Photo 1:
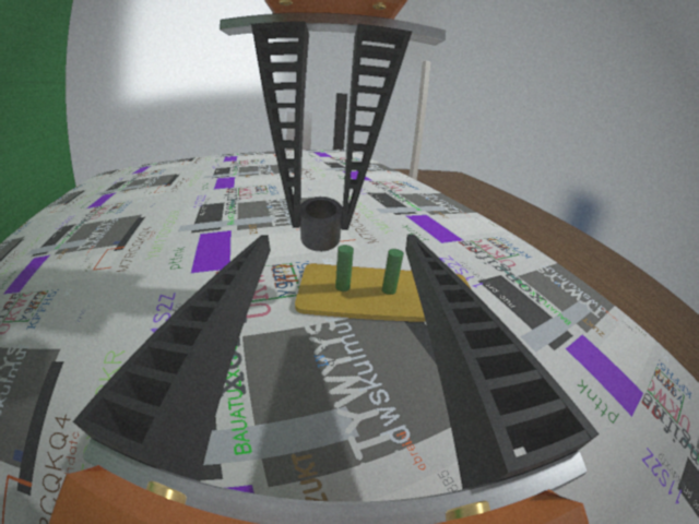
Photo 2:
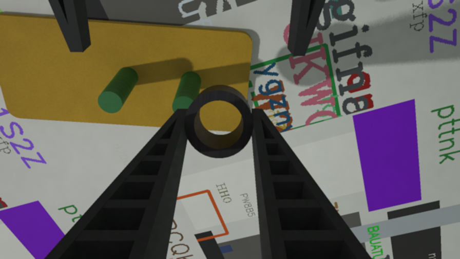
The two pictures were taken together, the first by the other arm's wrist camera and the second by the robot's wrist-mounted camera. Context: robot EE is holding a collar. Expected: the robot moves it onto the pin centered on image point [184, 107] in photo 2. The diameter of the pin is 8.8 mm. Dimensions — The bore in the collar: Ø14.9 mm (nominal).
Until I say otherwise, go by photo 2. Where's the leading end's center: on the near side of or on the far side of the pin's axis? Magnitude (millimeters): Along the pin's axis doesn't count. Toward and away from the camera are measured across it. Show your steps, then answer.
Photo 2: leading end at (220, 114), pin at (184, 107)
Photo 1: leading end at (320, 237), pin at (345, 248)
Let g be the gap along the axis, d the offset away from photo 2's camera, and s the offset to the right in photo 2
s ≈ 13.4 mm
In photo 2 it looks -1.0 mm out along the axis: 0.46 g + 0.88 d - 0.1 s = -1.0
In photo 1 it looks 4.5 mm out along the axis: 0.88 g + 0.47 d + 0.05 s = 4.5
Solving: g = 5.8 mm, d = -2.6 mm
=> 2.6 mm to the near side

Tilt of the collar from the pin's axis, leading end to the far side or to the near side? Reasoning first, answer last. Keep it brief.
If it were straight, the collar would be seen about 27° from end-on
It's seen about 10° from end-on
Its tail end leans 27 - 10 = 17° to the near side, so its leading end points to the far side
=> Far side

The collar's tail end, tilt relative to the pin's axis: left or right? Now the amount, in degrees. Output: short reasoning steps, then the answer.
Leading end at (220, 114)
10 mm back along its center line: (219, 119)
If it were straight, that would be at (219, 128)
The difference has a component of 1.7 px left
At about 3.05 px/mm, that's 1.7 / 3.05 = 0.6 mm
Its tail end leans asin(0.6 / 10) = 3° that way, so its leading end points right
=> 3° left

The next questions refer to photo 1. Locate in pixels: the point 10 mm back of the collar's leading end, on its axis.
(320, 223)

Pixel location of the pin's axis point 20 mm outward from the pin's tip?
(348, 213)

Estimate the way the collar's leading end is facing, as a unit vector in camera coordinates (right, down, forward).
[-0.08, 0.69, 0.72]

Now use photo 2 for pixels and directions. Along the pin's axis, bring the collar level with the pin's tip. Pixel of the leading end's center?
(221, 107)

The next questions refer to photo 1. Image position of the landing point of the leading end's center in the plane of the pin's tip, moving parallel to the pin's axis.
(320, 247)
